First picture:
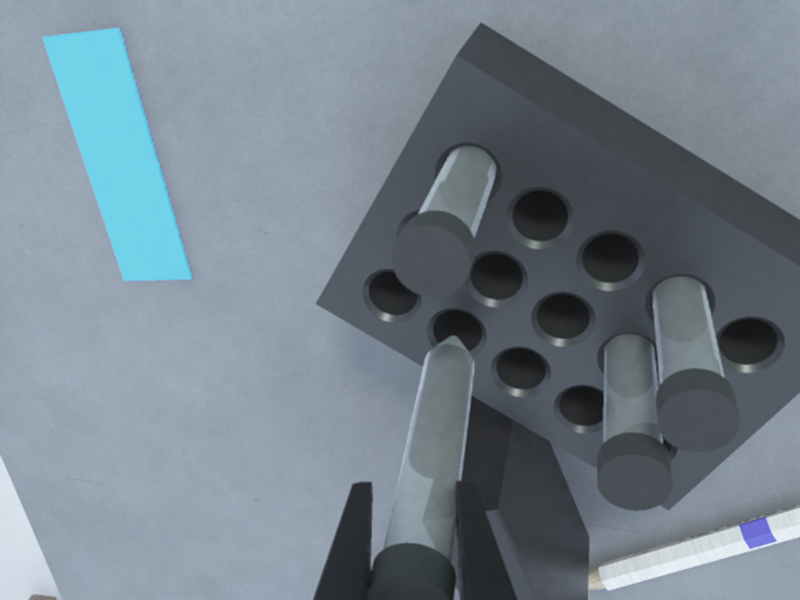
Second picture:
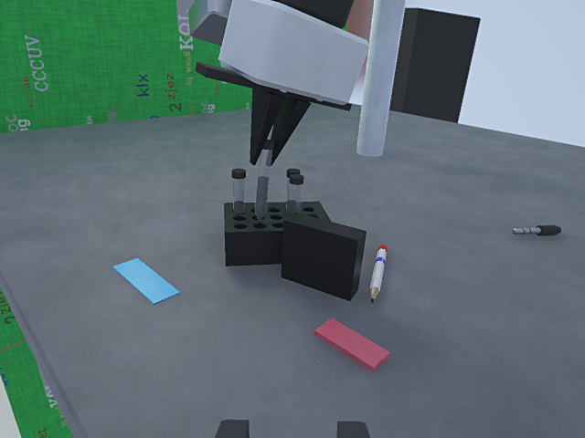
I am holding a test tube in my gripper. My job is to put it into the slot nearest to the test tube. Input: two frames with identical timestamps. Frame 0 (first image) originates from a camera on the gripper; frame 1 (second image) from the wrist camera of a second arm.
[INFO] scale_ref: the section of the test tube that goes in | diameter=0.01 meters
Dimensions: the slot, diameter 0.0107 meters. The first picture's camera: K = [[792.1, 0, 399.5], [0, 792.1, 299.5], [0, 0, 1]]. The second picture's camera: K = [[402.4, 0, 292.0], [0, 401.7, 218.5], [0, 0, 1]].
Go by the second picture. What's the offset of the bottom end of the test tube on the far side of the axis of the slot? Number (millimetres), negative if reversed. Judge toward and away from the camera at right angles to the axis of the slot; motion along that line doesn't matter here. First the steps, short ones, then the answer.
The second picture: leading end at [259, 220], slot at [260, 225]
The first picture: leading end at [453, 340], slot at [456, 334]
Let g be the gap along the axis, d the offset away from the second picture's camera, and s the offset to the right in the second picture
s ≈ -0.4 mm
In the second picture it looks 3.8 mm out along the axis: 0.9 g + 0.43 d = 3.8
In the first picture it looks 1.5 mm out along the axis: 0.54 g - 0.78 d + 0.3 s = 1.5
Solving: g = 3.9 mm, d = 0.6 mm
Final answer: 0.6
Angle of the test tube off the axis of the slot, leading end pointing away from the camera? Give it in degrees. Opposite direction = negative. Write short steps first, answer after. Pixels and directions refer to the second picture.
If it were straight, the test tube would be seen about 65° from end-on
It's seen about 67° from end-on
Its tail end leans 67 - 65 = 2° further from the camera, so its leading end points nearer to the camera
Final answer: -2
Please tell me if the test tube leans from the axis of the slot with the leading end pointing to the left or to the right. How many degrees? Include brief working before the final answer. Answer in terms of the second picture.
Leading end at [259, 220]
50 mm back along its center line: [264, 161]
If it were straight, that would be at [260, 162]
The difference has a component of 4.2 px to the right
At about 1.28 px/mm, that's 4.2 / 1.28 = 3.3 mm
Its tail end leans asin(3.3 / 50) = 4° that way, so its leading end points to the left
Final answer: left, 4°
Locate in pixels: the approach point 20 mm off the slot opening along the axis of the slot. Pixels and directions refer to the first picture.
[439, 388]
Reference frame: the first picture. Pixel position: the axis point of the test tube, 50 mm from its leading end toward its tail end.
[423, 516]
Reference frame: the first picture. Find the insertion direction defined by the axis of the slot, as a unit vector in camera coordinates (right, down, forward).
[0.22, -0.48, 0.85]
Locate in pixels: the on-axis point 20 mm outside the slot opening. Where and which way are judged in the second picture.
[260, 202]
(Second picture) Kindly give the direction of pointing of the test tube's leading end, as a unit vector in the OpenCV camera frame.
[-0.11, 0.92, 0.37]
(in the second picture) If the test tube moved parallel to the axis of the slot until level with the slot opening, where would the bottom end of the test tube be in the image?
[259, 224]
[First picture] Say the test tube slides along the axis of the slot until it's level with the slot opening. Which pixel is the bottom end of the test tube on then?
[456, 331]
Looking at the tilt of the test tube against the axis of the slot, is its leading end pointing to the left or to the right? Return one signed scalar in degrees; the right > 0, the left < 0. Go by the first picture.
-4
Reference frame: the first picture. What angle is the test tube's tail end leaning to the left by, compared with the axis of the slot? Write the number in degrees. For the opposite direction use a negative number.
-4
